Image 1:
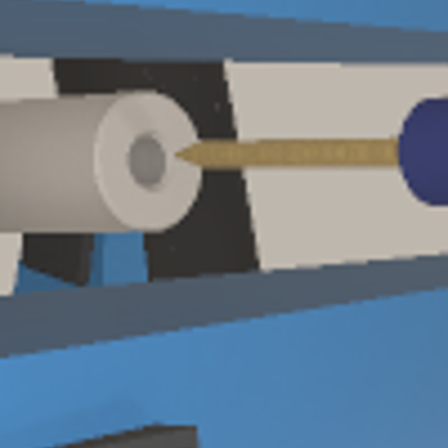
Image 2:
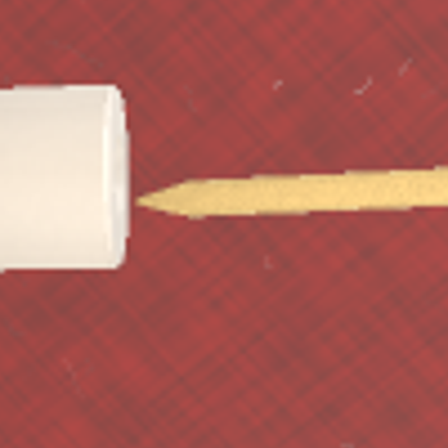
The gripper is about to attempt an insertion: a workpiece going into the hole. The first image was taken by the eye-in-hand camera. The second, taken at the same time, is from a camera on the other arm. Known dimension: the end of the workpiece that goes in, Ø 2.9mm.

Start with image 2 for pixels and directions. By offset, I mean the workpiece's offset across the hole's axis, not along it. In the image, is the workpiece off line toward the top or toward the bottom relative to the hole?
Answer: Toward the bottom
